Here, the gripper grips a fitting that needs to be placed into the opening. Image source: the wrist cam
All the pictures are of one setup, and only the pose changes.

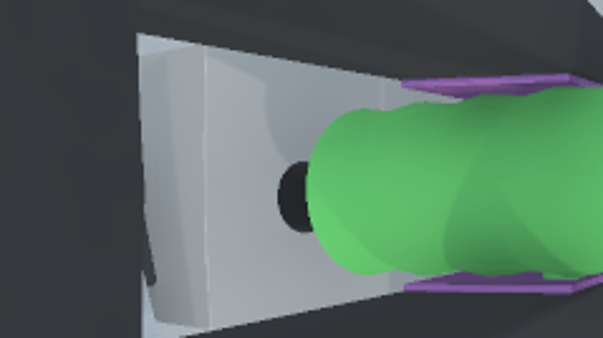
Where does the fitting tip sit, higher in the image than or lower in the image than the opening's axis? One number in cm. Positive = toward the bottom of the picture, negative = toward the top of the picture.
0.0

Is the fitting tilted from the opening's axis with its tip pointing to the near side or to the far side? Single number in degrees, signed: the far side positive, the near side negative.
0

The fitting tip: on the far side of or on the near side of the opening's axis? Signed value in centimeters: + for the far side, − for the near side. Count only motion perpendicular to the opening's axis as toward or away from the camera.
0.2

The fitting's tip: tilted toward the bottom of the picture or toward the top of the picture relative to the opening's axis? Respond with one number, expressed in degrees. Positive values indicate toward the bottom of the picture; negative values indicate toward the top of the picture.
2
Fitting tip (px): (325, 194)

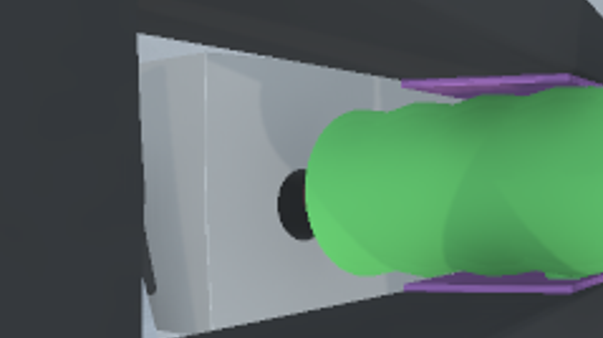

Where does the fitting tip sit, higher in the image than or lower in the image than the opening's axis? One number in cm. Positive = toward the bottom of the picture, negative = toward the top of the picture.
-0.1

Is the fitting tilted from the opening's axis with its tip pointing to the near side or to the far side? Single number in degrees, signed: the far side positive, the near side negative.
0

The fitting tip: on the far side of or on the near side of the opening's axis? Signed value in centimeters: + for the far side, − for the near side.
0.1

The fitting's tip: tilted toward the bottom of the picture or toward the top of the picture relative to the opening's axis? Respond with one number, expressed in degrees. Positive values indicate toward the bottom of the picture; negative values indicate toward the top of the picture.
2
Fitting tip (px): (322, 195)

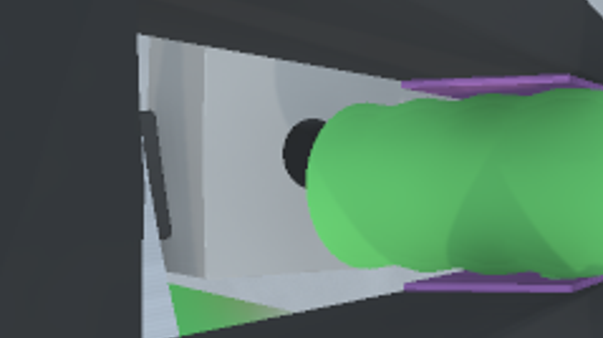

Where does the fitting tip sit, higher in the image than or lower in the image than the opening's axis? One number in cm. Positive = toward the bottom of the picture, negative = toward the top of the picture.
0.4

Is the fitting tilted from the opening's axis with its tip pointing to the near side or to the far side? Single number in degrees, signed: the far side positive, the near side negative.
-12

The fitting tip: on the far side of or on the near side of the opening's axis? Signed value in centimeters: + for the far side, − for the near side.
0.0
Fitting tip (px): (325, 186)

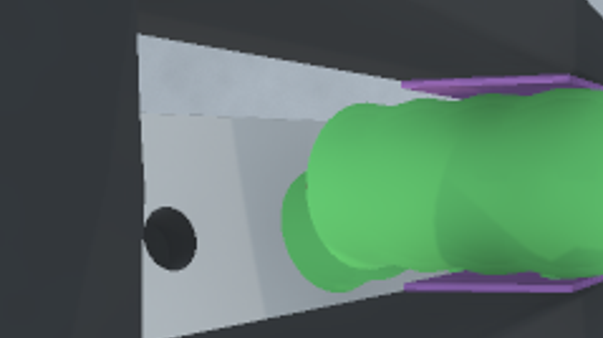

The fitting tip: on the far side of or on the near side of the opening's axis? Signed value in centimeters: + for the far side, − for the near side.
0.7

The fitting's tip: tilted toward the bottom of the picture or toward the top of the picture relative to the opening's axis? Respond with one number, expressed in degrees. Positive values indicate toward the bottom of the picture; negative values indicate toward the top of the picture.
-13
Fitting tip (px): (325, 186)
